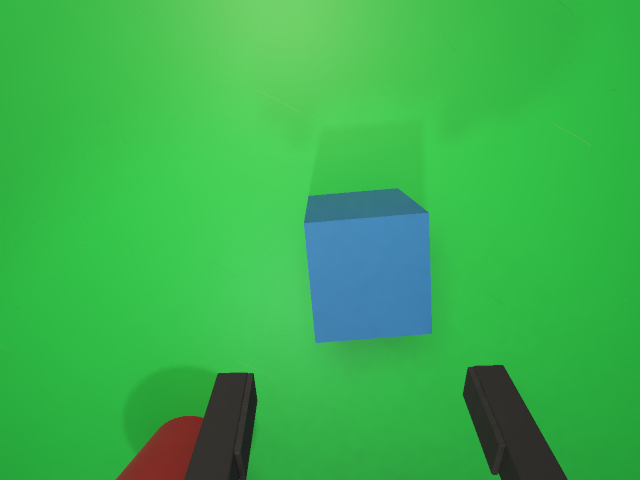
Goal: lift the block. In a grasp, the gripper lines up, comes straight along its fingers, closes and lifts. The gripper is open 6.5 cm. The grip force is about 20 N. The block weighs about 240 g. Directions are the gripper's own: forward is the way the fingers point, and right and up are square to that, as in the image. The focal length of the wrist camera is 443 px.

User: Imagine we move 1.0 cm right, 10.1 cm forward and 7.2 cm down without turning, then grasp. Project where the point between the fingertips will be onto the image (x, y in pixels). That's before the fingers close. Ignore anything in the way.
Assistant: (360, 338)

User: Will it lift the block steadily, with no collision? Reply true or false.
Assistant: false

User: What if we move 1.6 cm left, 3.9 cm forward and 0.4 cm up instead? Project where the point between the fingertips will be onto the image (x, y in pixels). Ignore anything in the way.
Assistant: (308, 299)

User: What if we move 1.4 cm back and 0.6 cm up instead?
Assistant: (364, 406)
